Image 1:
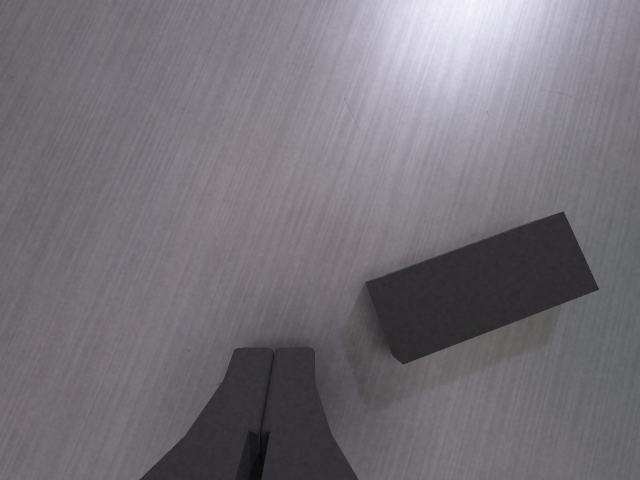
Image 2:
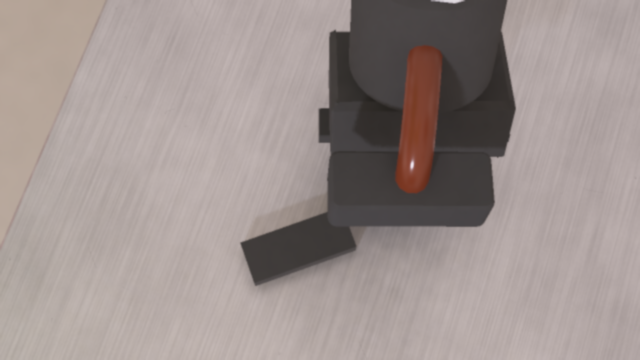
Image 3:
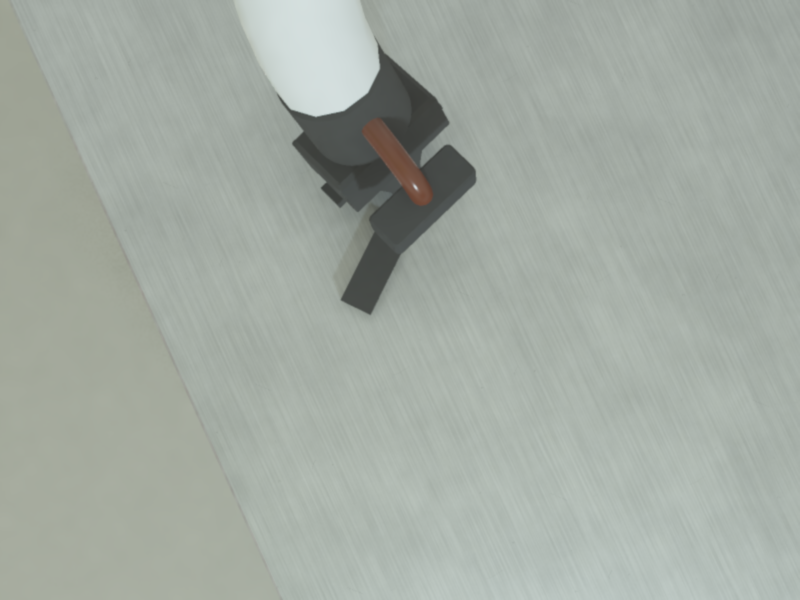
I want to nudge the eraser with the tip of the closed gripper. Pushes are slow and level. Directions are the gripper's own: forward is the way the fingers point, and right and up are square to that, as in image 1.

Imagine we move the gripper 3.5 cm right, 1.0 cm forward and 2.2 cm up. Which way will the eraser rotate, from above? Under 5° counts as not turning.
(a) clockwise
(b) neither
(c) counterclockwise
a
